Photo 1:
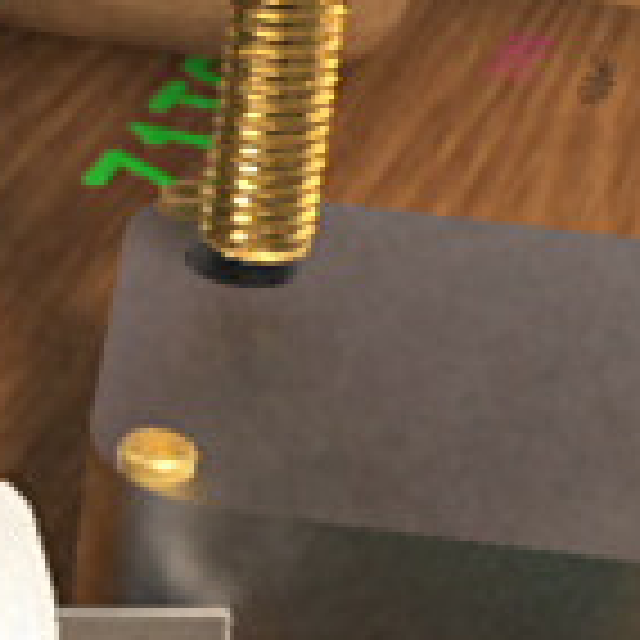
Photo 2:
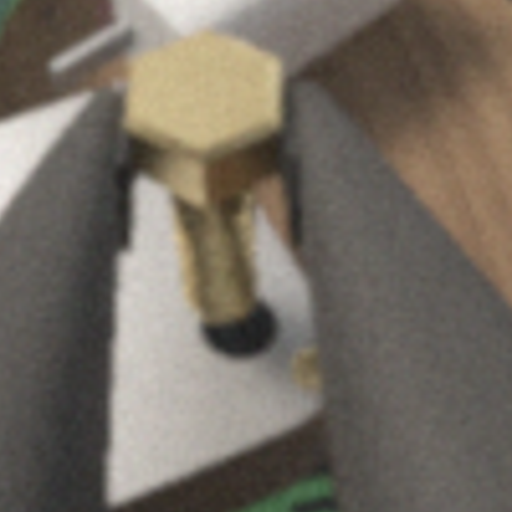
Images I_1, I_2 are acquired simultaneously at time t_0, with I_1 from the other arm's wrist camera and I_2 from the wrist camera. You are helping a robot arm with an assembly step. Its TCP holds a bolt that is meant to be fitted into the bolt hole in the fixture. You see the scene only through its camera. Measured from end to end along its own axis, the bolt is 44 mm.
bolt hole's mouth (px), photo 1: (242, 263)
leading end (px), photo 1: (254, 239)
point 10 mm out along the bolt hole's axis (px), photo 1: (255, 159)
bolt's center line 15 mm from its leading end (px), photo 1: (276, 80)
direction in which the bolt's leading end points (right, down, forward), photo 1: [-0.09, 0.90, 0.43]
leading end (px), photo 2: (220, 290)
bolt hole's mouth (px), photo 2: (239, 325)
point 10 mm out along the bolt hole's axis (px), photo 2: (238, 290)
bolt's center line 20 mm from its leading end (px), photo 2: (213, 210)
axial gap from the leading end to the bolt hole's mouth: 4 mm
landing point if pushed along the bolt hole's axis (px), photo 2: (220, 304)
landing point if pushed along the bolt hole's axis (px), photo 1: (248, 282)
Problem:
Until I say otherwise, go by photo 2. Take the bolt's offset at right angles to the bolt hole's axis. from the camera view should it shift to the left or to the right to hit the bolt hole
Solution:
to the right
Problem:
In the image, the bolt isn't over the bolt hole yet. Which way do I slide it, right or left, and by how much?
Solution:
Right, 2 mm
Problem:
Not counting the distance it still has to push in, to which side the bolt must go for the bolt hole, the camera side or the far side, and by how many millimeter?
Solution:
To the camera side, 3 mm.
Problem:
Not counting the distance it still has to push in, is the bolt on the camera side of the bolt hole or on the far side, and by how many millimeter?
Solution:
On the far side, 3 mm.
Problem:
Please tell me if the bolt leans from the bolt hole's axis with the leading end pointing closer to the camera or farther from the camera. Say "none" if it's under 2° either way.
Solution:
none
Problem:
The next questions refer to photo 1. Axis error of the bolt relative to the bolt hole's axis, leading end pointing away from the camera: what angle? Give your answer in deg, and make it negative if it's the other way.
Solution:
1
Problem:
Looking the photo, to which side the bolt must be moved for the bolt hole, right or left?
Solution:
Left
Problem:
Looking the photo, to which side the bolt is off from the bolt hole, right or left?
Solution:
Right
